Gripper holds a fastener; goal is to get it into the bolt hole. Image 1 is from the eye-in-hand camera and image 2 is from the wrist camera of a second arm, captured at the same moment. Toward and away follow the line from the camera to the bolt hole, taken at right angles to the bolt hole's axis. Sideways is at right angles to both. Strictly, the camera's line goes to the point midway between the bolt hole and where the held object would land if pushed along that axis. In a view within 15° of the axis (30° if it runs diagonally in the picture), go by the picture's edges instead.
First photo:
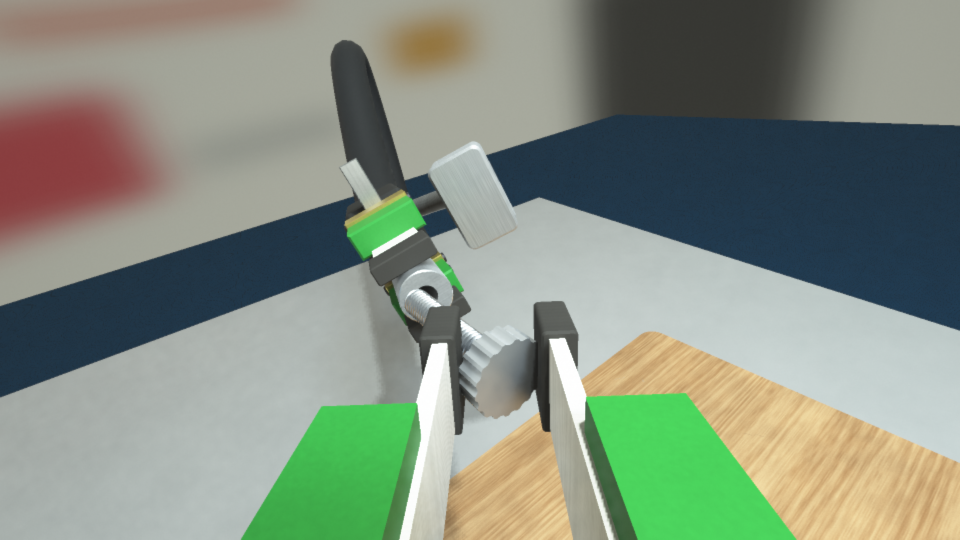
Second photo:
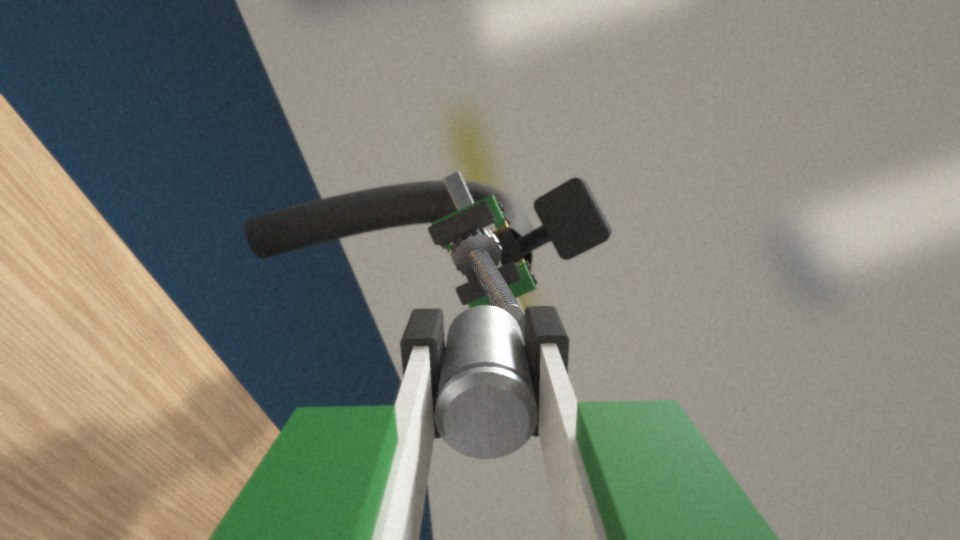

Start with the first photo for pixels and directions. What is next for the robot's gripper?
Swing the fastener's tail end 15° to the left and 14° toward the viewer, pivoting on its tip. Move the fastener 3.7 mm to the right and 7.9 mm away from the viewer. Then guide it straight in.

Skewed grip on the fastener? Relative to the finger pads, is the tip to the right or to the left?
Left

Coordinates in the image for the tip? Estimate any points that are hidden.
(415, 301)

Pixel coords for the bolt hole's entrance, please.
(426, 296)

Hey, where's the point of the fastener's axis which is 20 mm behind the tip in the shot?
(451, 330)

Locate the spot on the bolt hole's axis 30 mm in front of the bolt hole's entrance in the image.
(443, 328)

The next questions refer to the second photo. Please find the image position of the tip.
(510, 315)

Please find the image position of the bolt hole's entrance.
(484, 339)

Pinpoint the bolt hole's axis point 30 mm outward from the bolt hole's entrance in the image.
(483, 296)

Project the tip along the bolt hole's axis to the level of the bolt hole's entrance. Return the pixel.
(516, 349)

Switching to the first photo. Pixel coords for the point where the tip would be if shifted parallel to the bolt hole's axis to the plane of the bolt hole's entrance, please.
(407, 282)

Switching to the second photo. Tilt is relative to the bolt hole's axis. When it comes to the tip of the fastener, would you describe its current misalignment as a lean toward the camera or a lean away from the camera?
Away

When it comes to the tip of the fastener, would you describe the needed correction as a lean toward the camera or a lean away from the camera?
Toward

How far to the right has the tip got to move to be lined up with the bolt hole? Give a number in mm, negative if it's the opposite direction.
-7.9
